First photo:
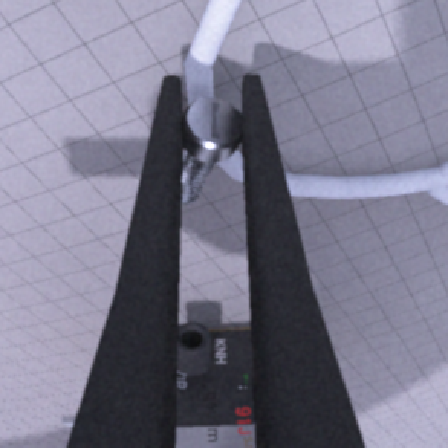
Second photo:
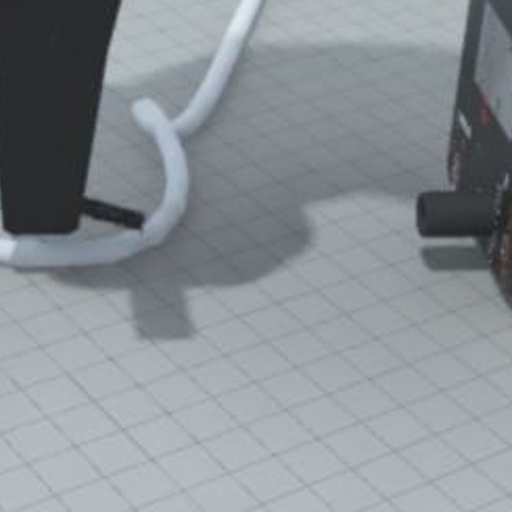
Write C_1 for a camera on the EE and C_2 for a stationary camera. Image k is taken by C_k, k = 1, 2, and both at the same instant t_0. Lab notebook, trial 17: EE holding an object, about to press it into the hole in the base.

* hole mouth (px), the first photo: [191, 337]
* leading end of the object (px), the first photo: [185, 193]
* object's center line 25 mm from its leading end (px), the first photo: [212, 127]
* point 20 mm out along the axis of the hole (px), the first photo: [189, 303]
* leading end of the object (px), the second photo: [145, 223]
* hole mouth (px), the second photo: [421, 215]
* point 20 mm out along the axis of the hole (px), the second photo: [336, 216]
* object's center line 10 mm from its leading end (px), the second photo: [102, 211]
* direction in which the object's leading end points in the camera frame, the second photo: [0.96, 0.27, 0.03]
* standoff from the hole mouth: 64.2 mm
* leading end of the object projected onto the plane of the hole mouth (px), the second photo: [419, 218]
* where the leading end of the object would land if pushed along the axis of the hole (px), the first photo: [193, 333]

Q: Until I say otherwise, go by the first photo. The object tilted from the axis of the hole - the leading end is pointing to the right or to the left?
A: left

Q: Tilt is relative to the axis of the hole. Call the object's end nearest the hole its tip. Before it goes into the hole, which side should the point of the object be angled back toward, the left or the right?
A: It should be angled back toward the right.

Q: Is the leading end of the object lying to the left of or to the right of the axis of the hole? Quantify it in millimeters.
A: right, 0.6 mm

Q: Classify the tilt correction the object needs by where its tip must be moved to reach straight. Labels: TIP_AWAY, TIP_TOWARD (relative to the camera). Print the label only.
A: TIP_TOWARD

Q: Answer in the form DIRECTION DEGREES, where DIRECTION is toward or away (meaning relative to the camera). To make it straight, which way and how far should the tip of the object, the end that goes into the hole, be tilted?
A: toward 12

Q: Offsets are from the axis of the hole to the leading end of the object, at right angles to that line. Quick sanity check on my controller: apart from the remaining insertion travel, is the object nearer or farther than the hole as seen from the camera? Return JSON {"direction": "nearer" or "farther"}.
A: {"direction": "farther"}

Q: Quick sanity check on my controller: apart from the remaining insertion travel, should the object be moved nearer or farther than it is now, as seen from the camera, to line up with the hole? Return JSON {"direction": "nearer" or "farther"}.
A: {"direction": "nearer"}

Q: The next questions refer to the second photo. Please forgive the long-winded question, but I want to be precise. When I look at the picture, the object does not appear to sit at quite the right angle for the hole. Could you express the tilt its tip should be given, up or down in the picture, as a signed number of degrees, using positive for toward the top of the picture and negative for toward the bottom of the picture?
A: +17°

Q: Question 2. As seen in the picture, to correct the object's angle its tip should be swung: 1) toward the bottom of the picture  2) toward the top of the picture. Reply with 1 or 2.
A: 2
